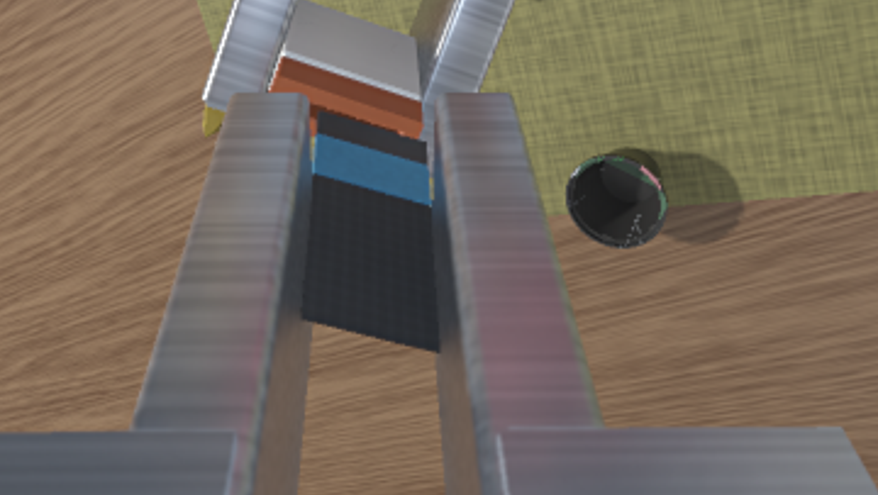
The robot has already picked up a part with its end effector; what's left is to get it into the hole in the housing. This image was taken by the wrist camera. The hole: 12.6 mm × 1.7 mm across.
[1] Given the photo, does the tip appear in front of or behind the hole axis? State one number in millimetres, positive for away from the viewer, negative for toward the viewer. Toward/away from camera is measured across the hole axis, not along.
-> -1.8

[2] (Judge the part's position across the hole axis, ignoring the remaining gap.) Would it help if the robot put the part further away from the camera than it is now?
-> Yes

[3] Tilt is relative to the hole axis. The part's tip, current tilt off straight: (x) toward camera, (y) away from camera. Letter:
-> x

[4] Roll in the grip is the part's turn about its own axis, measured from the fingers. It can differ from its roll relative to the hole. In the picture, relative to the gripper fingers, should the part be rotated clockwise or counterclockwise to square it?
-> It should be rotated counterclockwise.

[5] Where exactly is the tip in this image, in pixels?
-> (372, 129)

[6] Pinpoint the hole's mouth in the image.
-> (343, 122)

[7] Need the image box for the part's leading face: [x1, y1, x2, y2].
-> [316, 110, 426, 147]

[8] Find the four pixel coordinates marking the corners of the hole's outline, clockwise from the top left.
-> (289, 97), (400, 133), (395, 146), (284, 110)

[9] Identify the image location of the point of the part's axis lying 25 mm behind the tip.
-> (372, 311)

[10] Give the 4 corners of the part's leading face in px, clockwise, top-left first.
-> (319, 110), (426, 142), (423, 147), (316, 115)

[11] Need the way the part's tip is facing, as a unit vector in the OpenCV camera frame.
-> [-0.02, -0.55, 0.84]

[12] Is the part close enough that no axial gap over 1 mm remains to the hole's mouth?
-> No

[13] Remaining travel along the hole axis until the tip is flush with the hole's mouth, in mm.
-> 4.5 mm

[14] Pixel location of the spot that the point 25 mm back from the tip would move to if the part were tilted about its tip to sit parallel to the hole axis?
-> (370, 286)
